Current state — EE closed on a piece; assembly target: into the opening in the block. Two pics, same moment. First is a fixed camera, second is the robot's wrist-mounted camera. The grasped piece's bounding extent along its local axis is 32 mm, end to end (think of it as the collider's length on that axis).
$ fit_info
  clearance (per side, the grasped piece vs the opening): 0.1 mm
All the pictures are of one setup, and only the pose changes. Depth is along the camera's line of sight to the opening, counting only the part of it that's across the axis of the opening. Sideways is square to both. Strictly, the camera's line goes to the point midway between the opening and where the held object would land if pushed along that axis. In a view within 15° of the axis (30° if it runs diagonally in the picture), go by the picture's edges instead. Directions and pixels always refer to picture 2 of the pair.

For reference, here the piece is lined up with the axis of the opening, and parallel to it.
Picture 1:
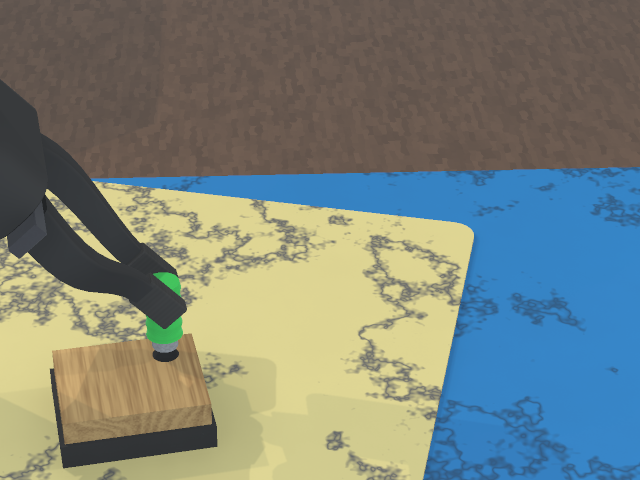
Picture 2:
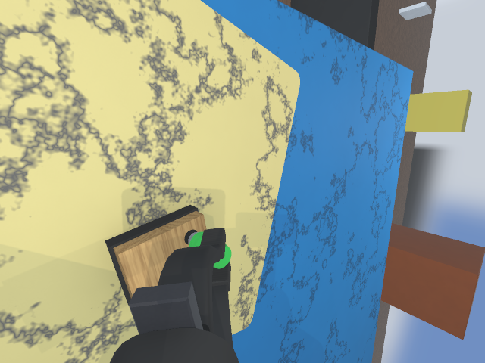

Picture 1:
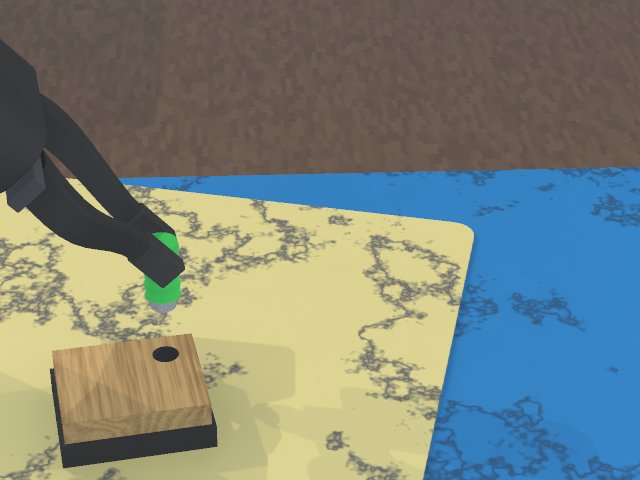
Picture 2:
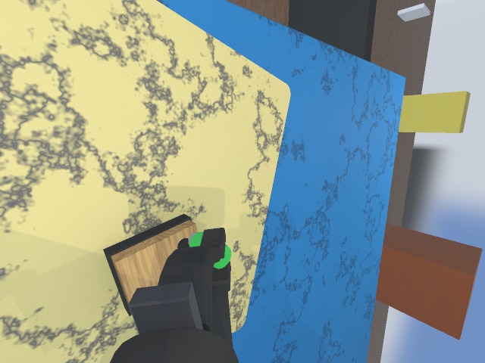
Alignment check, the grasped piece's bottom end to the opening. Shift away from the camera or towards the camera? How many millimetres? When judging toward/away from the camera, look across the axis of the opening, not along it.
Away, 8.3 mm
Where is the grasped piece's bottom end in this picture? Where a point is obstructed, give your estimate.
(194, 239)
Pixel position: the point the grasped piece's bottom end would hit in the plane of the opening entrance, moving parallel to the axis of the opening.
(182, 231)
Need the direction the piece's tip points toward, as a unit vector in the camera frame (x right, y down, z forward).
[-0.67, -0.16, 0.72]
